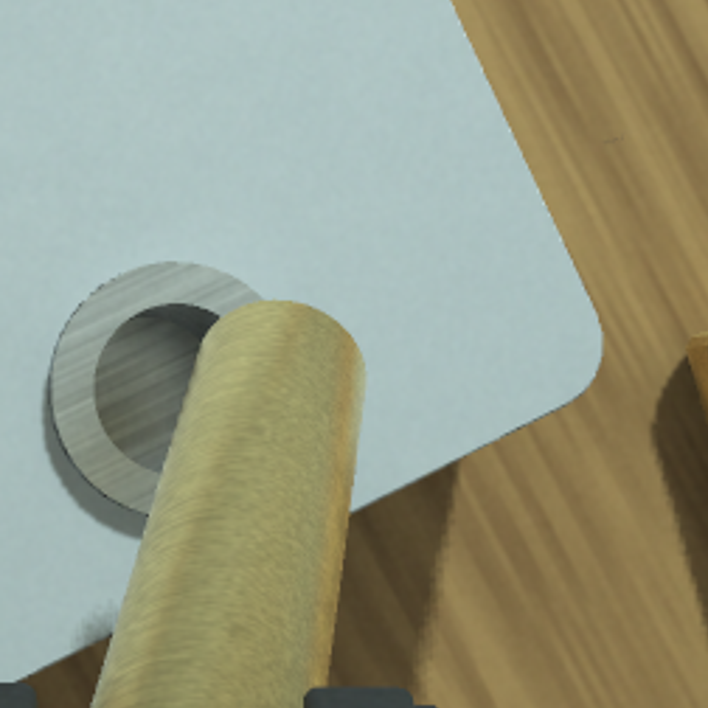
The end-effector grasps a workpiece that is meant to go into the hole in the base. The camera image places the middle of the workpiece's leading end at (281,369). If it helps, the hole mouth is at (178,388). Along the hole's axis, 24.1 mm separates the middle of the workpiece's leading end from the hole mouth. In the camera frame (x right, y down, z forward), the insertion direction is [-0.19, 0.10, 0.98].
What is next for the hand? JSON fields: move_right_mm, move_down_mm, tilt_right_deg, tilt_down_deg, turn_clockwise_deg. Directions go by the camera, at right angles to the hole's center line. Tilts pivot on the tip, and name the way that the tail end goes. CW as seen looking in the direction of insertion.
{"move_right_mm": -5.8, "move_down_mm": 0.8, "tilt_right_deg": 19, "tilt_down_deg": -33, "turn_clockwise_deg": 0}
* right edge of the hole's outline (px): (261,389)
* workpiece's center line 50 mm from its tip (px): (216,674)
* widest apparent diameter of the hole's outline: 172 px
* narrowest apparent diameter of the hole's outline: 166 px
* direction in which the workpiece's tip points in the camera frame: [0.18, -0.46, 0.87]
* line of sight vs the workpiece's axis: 30 deg
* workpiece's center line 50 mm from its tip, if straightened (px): (454,331)
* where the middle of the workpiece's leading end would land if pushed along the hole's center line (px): (226,382)
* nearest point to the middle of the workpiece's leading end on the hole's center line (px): (227,377)
